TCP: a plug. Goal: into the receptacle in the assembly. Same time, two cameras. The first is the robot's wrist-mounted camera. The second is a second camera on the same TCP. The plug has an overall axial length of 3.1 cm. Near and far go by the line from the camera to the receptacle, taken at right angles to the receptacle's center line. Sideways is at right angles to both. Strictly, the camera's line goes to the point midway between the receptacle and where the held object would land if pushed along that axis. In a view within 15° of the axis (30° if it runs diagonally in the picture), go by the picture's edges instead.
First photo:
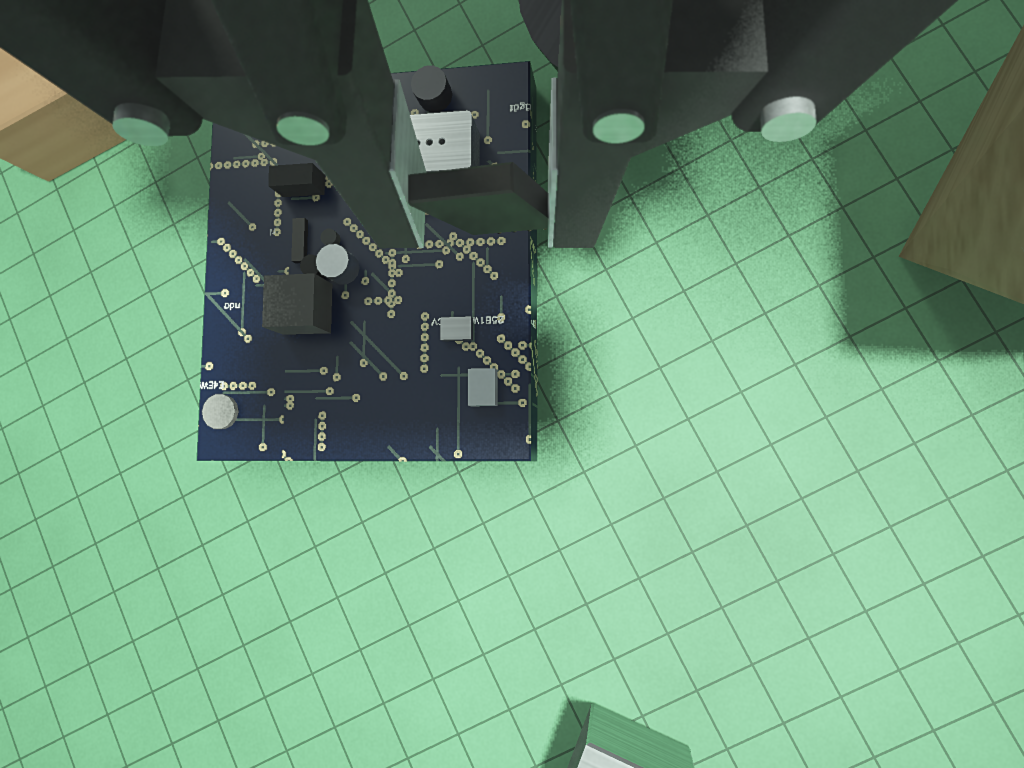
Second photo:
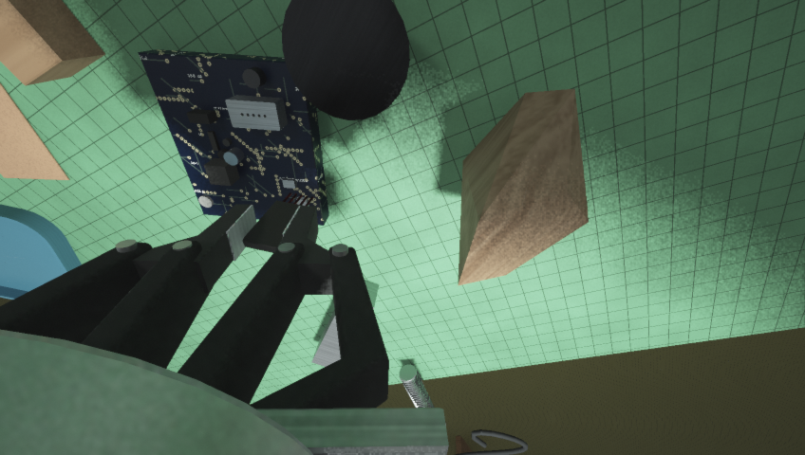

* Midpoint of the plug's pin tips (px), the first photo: (529, 228)
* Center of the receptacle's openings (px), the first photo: (416, 142)
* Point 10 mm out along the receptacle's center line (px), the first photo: (401, 119)
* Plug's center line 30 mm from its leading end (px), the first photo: (460, 184)
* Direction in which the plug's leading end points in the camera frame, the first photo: [0.30, -0.04, 0.95]
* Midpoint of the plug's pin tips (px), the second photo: (301, 195)
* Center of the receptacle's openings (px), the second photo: (253, 115)
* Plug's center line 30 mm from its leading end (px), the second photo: (261, 245)
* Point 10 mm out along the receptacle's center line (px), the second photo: (241, 122)
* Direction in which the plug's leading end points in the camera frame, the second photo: [0.25, -0.67, 0.70]
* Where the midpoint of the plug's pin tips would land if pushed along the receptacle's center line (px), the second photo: (317, 173)
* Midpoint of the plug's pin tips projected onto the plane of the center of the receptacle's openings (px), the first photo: (543, 263)
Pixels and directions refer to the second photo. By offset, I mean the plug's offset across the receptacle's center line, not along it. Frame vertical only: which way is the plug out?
Toward the bottom
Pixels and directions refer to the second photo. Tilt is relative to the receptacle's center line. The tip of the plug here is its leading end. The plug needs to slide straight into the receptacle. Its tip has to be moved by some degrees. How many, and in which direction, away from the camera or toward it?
12 degrees, away from the camera.
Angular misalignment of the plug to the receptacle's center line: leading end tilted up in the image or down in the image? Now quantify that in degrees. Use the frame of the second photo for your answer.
0°
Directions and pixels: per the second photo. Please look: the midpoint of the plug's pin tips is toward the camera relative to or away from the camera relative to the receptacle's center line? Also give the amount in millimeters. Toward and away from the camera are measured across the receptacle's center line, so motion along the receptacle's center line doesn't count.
Toward, 2.3 mm
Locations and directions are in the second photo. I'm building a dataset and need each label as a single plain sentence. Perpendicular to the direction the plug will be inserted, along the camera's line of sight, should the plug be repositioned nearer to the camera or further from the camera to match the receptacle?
It should be repositioned further from the camera.
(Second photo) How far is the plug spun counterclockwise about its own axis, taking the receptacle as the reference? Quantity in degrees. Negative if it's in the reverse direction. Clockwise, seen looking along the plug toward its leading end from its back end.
0
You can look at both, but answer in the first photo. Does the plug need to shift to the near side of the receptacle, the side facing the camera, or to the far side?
far
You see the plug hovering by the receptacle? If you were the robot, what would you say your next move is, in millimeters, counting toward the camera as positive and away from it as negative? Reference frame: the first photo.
-34.6 mm
